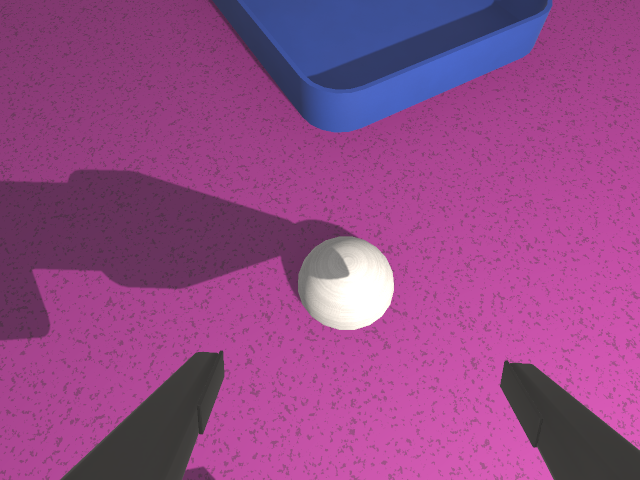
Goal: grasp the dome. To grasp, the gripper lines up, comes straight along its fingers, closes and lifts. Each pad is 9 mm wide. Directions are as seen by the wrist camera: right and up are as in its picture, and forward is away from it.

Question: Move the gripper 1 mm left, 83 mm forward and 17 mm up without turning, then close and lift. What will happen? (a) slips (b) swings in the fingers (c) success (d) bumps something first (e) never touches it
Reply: c

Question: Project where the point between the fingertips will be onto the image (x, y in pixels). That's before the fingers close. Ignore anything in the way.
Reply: (343, 280)
